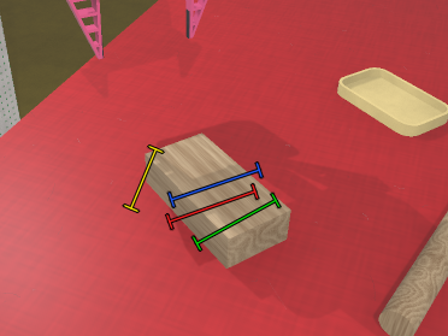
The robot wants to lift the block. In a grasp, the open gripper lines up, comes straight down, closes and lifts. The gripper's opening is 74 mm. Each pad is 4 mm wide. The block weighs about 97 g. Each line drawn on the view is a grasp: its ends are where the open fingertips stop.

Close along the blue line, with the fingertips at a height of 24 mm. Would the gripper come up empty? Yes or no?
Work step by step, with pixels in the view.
Open fingertips: (171, 199) and (259, 170)
Way in: clear.
The fingers overlap it by 4 mm from their tips.
Width at the pads: 52 mm
Once gripped, the pads press on it about 5° from head-on.
Weight: about 97 g
Center of mass: (213, 194), 1 mm horizontally from the middle of where it's gripped
The pads can hold that.
Answer: No
